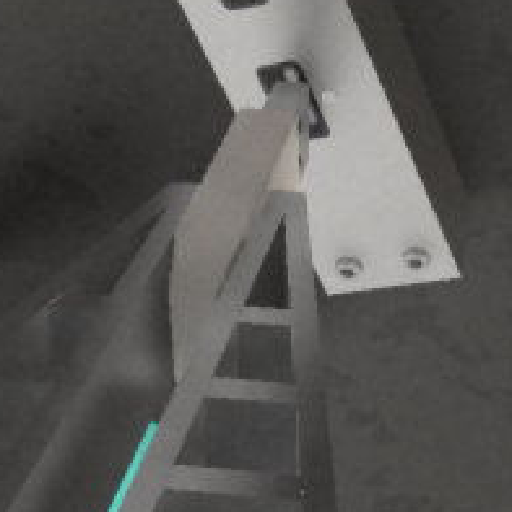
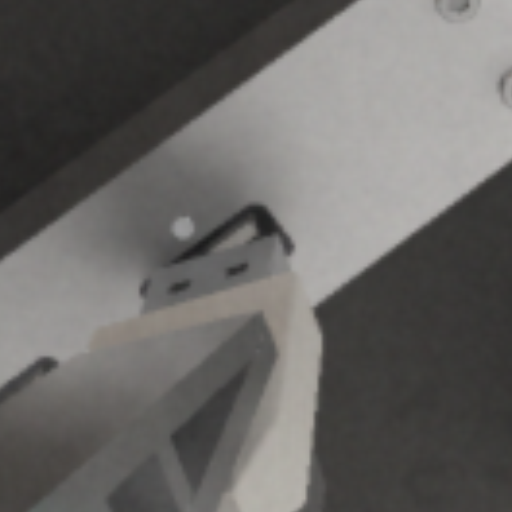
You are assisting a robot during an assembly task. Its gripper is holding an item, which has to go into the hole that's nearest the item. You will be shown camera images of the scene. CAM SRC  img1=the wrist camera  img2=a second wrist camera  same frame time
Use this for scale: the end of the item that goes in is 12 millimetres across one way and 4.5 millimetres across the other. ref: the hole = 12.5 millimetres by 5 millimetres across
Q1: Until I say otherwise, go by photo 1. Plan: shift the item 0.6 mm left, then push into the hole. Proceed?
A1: Not yet. Swing the item's tail end 4 degrees right and 9 degrees to the far side, pivoting on its tip. Twist it 17 degrees counterclockwise, as seen from its tail end. Then make that move, and guide it straight in.
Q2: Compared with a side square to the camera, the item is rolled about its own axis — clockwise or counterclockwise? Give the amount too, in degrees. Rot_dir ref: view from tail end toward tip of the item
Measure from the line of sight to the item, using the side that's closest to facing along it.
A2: 21 degrees counterclockwise
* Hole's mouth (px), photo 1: (293, 102)
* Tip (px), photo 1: (293, 119)
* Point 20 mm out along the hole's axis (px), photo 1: (261, 210)
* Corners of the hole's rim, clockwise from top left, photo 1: (260, 70), (294, 64), (325, 133), (292, 138)
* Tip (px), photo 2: (223, 272)
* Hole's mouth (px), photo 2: (217, 269)
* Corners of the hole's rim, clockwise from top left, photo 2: (146, 289), (256, 208), (288, 248), (178, 329)
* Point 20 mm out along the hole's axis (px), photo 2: (230, 354)
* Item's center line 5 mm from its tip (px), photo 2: (217, 297)
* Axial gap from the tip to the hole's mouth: 2.7 mm
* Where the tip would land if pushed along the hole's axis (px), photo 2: (221, 262)
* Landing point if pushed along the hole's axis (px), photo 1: (297, 105)
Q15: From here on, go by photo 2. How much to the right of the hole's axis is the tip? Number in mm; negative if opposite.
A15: 0.5
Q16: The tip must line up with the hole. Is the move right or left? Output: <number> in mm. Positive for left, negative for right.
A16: 0.5
